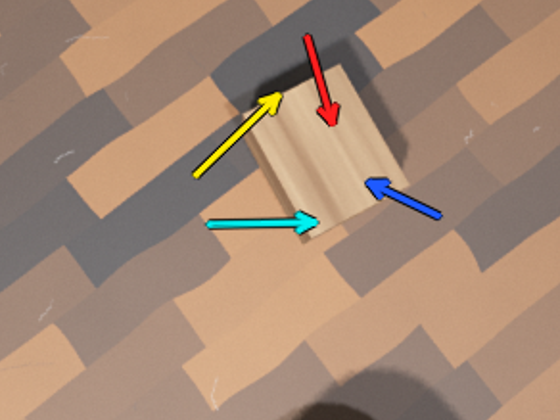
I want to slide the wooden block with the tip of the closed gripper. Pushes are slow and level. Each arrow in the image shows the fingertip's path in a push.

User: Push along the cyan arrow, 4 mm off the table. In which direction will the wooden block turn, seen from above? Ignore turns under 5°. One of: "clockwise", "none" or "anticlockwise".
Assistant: anticlockwise
